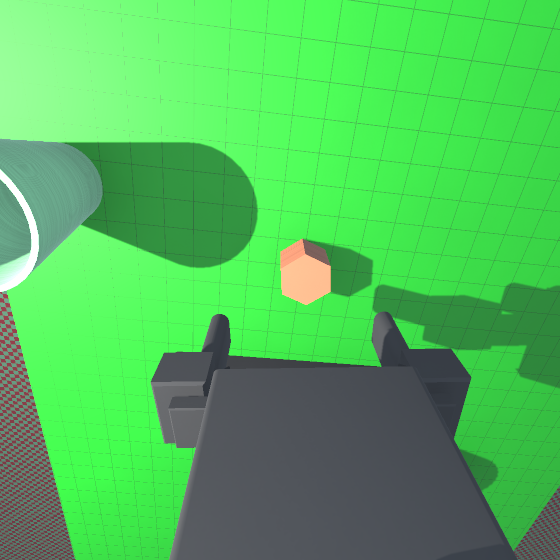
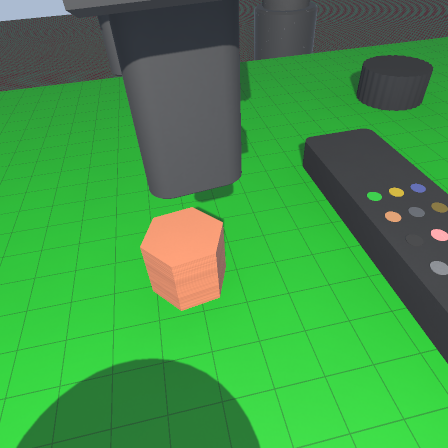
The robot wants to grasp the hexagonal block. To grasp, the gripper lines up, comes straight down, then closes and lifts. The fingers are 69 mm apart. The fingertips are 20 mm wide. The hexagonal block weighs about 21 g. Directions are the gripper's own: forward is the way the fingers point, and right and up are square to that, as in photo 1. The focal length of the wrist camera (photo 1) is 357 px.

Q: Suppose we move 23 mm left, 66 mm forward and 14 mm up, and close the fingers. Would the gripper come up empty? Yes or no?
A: Yes

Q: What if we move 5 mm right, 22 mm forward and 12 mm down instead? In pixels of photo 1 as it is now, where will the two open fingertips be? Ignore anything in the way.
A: (245, 325) and (369, 323)

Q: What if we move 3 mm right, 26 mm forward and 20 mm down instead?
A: (243, 334) and (363, 332)

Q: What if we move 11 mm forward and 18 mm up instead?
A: (230, 286) and (370, 284)

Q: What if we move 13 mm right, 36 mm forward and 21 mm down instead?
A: (262, 326) and (377, 324)
